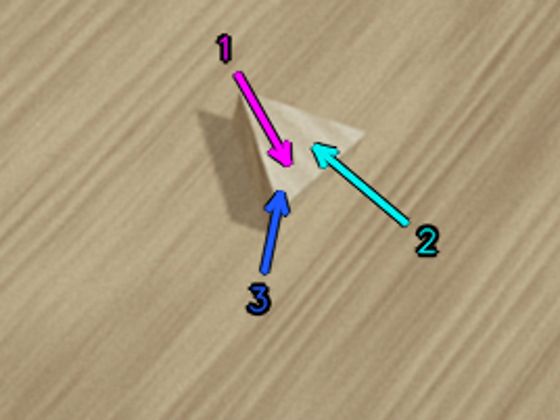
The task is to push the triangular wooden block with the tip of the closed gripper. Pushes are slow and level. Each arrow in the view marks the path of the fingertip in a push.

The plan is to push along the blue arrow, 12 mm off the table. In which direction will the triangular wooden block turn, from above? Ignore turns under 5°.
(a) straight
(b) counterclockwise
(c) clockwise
a

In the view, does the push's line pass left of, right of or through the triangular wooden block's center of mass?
Through it

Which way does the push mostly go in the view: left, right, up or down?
up
